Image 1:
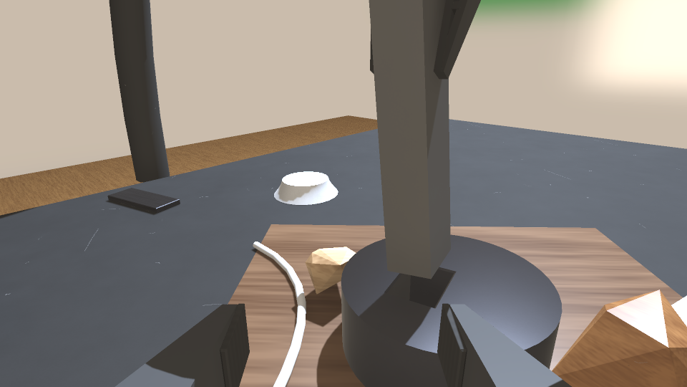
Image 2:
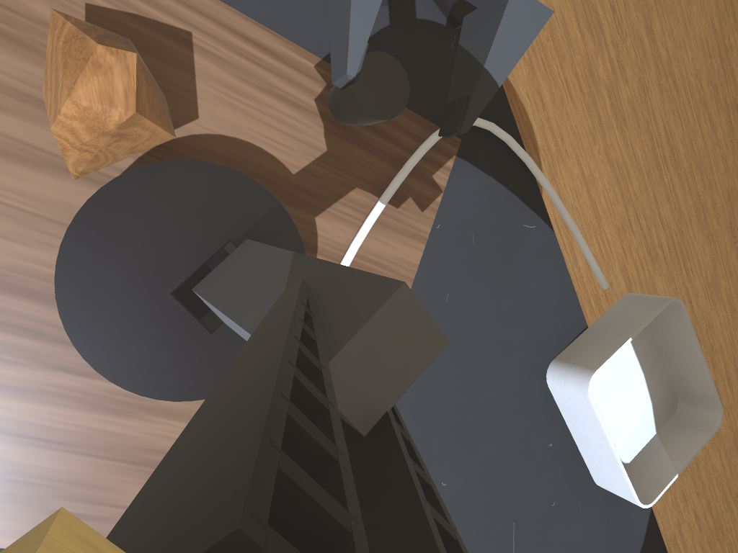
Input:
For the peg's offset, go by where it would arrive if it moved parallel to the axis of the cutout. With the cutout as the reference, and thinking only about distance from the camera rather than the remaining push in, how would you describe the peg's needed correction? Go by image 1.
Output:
Further from the camera

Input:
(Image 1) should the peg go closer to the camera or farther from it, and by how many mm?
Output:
farther from the camera, 4.8 mm

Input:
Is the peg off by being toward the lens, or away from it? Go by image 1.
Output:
Toward the lens, 4.8 mm.

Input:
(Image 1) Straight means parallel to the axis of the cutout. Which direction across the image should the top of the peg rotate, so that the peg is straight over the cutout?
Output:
Right

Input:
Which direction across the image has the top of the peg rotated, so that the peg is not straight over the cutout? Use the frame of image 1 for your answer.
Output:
Left

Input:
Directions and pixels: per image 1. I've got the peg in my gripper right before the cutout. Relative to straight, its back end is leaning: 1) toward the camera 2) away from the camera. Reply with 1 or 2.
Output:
2

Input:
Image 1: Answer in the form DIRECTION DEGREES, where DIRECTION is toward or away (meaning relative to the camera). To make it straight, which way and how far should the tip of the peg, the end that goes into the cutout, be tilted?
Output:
away 2

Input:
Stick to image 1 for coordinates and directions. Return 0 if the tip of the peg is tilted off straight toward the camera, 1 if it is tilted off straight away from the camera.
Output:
0

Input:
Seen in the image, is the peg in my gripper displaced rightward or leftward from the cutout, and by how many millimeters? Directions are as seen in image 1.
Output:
Leftward, 1.4 mm
